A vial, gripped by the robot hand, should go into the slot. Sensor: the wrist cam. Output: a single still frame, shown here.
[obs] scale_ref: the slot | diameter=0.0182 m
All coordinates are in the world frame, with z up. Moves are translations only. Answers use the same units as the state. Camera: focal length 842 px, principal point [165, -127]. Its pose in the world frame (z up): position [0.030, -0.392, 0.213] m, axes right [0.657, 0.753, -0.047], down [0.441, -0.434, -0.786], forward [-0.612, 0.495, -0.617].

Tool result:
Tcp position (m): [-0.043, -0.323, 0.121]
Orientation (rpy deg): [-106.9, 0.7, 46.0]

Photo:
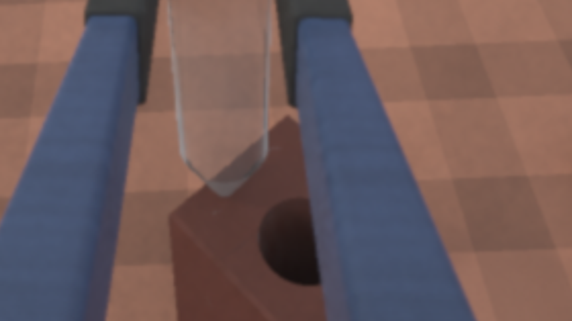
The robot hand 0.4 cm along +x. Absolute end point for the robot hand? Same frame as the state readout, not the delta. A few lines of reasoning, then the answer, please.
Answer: Now at [-0.043, -0.323, 0.121]
Move by [0.004, 0.000, 0.000]
x: -0.043 + 0.004 = -0.039
y: -0.323 + 0.000 = -0.323
z: 0.121 + 0.000 = 0.121
Final answer: [-0.039, -0.323, 0.121]
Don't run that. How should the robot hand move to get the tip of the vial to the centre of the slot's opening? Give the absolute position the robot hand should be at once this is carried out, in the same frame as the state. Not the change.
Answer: [-0.024, -0.319, 0.121]
